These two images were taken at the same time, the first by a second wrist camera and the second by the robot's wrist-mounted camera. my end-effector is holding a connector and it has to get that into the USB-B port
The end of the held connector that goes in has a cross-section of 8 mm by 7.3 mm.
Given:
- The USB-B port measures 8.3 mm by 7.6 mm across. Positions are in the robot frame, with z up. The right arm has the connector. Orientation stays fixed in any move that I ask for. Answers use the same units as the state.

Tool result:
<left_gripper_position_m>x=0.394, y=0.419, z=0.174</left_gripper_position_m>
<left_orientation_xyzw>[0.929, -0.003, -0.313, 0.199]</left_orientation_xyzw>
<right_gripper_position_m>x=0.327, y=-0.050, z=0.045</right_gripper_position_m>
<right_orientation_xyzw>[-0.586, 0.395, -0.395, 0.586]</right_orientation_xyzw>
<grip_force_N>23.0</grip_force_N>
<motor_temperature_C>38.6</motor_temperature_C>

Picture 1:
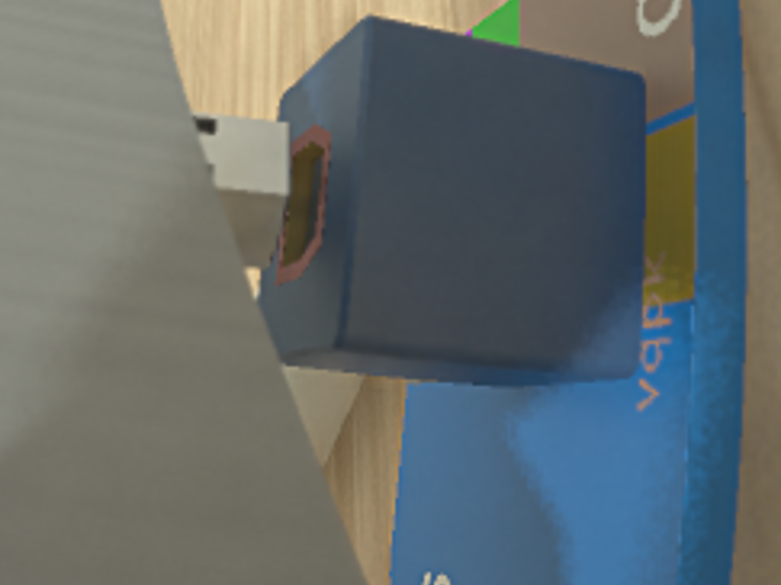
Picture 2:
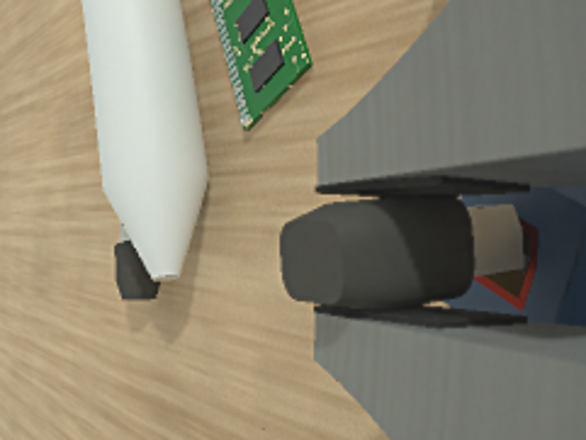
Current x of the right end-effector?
0.327 m
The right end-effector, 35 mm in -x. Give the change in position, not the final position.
x=-0.035, y=0.000, z=0.000
